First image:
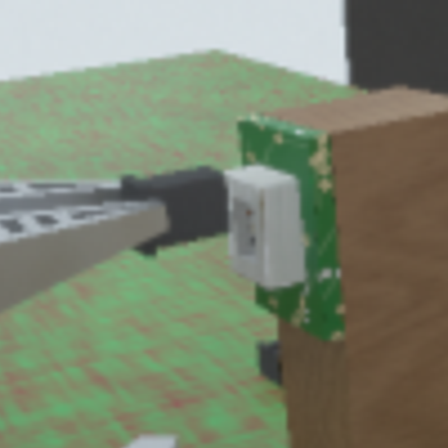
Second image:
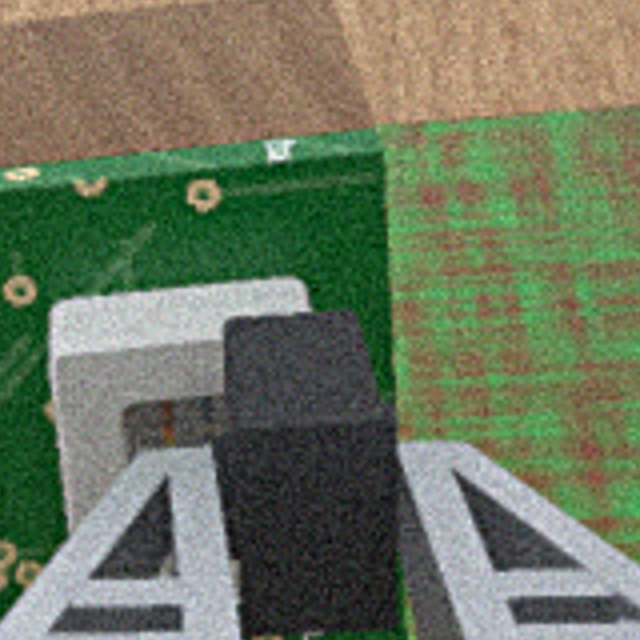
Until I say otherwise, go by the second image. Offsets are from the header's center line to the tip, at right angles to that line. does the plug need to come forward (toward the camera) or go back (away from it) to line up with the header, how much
back, 7.8 mm
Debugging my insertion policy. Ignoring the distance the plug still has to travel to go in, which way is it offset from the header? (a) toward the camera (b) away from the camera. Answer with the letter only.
a
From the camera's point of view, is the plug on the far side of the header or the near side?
The near side
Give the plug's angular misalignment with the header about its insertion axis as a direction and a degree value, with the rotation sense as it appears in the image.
clockwise 2 deg
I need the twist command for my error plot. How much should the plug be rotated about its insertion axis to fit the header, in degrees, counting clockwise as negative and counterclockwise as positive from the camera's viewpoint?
2°
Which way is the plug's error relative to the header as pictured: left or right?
Right
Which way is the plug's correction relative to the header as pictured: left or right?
Left
